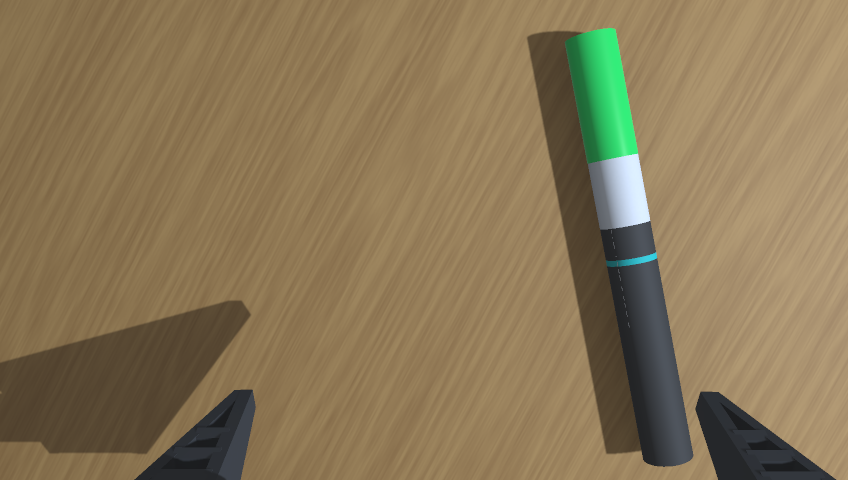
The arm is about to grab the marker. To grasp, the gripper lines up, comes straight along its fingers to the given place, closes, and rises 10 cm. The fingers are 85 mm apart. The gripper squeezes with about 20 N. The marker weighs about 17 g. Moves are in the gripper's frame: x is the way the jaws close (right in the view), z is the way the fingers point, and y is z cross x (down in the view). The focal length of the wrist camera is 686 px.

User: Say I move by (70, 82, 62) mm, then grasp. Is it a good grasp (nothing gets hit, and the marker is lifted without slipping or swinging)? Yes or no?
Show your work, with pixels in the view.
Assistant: Open fingertips: (536, 440) and (791, 441)
Their height above the table: 7 mm
Way in: clear.
The fingers overlap it by 10 mm from their tips.
Width at the pads: 16 mm
Once gripped, the pads press on it about 5° from head-on.
Weight: about 17 g
Center of mass: (629, 248)
The pads can hold that.
Answer: Yes
